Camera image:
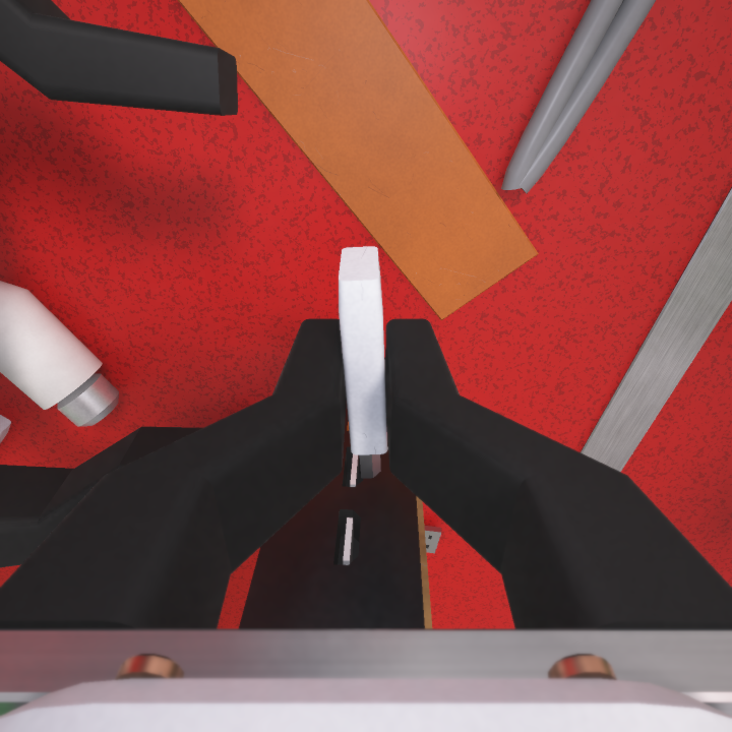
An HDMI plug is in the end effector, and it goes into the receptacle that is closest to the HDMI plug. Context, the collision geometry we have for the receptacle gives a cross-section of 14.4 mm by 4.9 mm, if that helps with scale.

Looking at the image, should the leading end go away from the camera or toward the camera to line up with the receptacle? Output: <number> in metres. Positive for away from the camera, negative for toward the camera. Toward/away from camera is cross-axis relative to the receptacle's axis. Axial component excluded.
0.0046
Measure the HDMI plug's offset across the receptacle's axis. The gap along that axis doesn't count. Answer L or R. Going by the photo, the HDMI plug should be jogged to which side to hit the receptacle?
L
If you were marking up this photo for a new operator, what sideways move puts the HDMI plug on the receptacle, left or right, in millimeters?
Left, 4.1 mm
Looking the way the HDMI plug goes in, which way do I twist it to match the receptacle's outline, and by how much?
Clockwise, 2°
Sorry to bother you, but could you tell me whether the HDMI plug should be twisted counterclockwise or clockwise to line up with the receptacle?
Clockwise
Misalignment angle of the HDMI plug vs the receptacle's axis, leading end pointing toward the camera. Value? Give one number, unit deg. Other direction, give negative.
-1
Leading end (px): (371, 457)
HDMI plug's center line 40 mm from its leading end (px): (361, 302)
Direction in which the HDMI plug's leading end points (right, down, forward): [0.05, 0.84, 0.54]
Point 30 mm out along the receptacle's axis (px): (352, 363)
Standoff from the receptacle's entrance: 0.0070 m
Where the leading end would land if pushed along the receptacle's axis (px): (370, 478)
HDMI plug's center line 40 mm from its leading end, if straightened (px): (372, 300)
